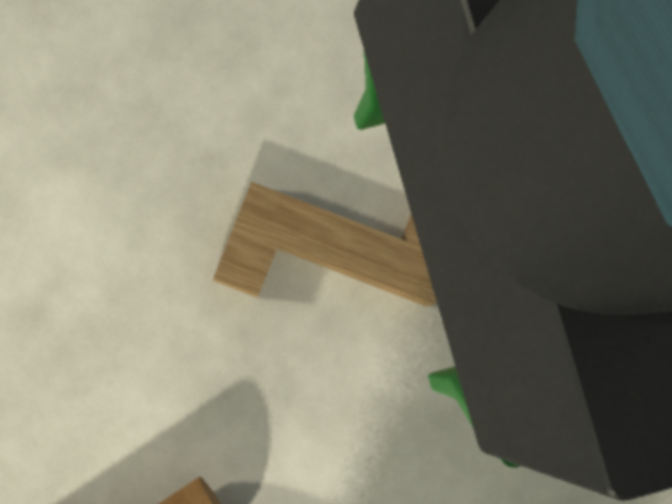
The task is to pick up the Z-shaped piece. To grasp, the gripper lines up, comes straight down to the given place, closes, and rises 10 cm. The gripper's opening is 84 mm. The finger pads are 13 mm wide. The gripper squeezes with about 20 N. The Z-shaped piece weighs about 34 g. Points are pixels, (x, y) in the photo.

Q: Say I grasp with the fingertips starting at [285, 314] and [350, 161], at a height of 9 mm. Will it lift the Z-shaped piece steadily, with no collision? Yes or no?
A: Yes
